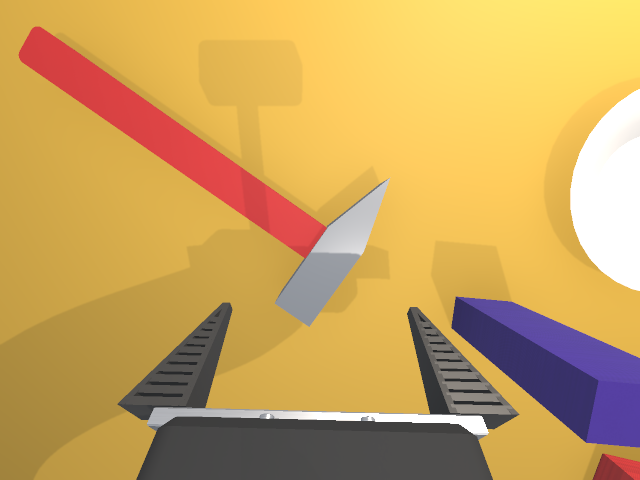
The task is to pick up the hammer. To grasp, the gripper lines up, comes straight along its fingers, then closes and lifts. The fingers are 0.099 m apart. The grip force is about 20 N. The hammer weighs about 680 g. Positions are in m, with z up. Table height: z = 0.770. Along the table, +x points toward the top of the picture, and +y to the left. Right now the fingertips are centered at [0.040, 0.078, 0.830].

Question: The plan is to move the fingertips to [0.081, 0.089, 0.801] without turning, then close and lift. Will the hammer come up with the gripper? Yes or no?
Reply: No
